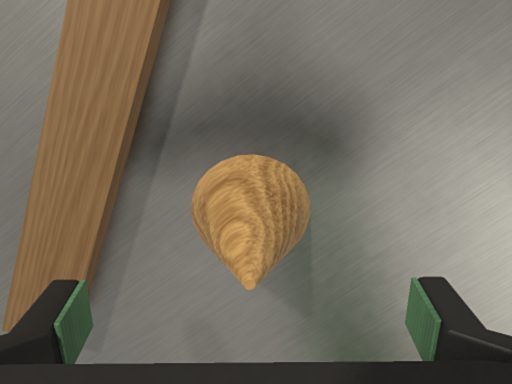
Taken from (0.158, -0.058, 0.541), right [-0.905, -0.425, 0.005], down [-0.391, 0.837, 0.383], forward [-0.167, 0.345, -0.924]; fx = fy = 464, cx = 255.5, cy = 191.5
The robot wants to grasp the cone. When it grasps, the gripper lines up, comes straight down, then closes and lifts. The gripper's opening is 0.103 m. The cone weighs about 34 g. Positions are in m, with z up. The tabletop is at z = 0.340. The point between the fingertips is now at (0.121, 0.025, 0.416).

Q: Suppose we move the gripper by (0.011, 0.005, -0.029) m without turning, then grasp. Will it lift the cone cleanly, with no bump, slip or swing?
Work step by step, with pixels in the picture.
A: Open fingertips: (83, 256) and (352, 254)
Their height above the table: 0.046 m
Way in: clear.
The fingers overlap it by 0.016 m from their tips.
Width at the pads: 0.016 m
Once gripped, the pads press on it about 25° from head-on.
Weight: about 34 g
Center of mass: (250, 227), 0.001 m horizontally from the middle of where it's gripped
The pads can hold that.
Answer: Yes.

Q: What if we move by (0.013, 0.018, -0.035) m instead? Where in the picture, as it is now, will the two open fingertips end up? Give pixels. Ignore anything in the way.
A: (74, 274) and (330, 271)

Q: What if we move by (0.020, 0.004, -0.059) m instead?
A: (86, 212) and (321, 210)

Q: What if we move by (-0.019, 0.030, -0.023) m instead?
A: (131, 341) and (389, 339)

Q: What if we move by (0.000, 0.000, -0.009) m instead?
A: (98, 286) and (399, 284)

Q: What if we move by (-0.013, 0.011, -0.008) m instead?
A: (123, 326) and (415, 324)

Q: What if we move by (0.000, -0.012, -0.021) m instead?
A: (119, 241) and (408, 239)
